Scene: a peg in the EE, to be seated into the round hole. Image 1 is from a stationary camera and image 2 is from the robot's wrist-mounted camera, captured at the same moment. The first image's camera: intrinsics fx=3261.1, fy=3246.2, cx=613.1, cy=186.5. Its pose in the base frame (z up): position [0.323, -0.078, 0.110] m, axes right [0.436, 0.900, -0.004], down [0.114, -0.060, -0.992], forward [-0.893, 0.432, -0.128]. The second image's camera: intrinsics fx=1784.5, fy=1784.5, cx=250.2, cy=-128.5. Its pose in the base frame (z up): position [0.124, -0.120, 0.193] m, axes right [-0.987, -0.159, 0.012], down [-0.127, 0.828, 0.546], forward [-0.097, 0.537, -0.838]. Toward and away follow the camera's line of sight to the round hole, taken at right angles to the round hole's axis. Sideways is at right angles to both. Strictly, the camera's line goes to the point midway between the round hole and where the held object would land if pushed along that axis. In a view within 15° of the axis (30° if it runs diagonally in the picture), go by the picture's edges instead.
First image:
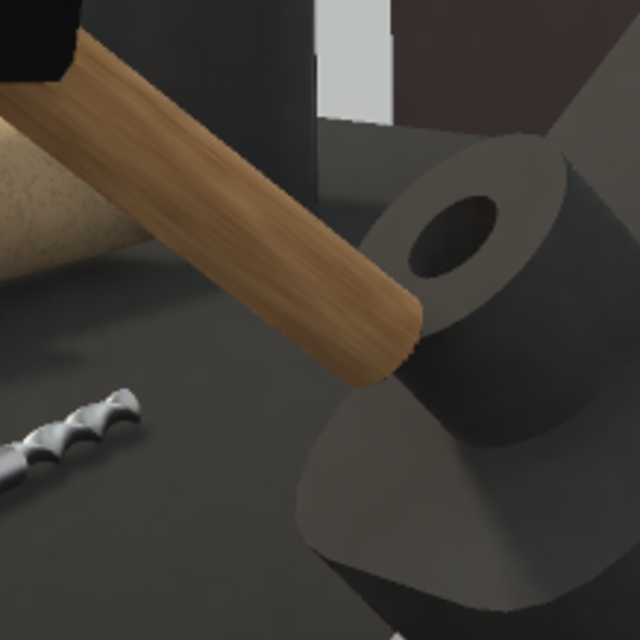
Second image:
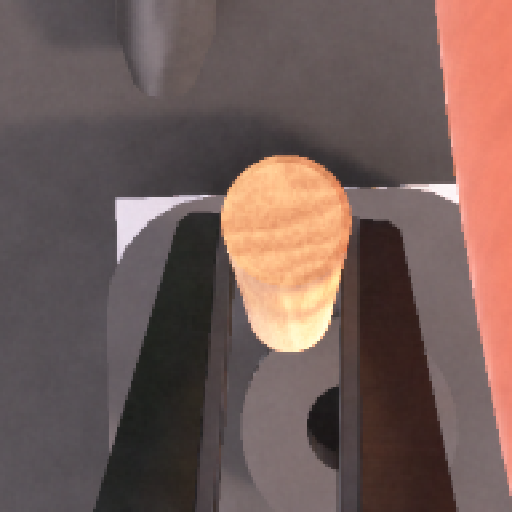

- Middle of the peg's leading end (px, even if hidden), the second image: (289,309)
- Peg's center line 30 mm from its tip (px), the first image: (102,121)

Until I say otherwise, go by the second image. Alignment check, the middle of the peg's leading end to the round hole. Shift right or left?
Right

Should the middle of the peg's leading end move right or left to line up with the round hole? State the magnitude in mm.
Right, 5.9 mm
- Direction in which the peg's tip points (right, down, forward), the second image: [0.02, 0.32, 0.95]
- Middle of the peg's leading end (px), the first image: (386,344)
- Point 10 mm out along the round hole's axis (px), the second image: (351,440)
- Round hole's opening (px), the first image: (452,236)

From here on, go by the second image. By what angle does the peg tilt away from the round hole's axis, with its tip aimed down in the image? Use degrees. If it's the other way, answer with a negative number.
7.2

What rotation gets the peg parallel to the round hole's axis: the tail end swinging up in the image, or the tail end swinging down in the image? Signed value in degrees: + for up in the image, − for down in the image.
-7.2
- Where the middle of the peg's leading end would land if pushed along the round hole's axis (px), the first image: (403,362)
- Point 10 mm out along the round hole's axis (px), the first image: (377,153)
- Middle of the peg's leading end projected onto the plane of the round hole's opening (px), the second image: (289,308)

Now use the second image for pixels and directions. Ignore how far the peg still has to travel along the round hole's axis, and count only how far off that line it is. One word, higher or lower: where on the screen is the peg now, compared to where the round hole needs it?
higher

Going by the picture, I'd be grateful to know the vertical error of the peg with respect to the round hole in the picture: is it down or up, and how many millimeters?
Up, 11.6 mm
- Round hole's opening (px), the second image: (349,428)
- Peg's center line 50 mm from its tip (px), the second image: (287,252)
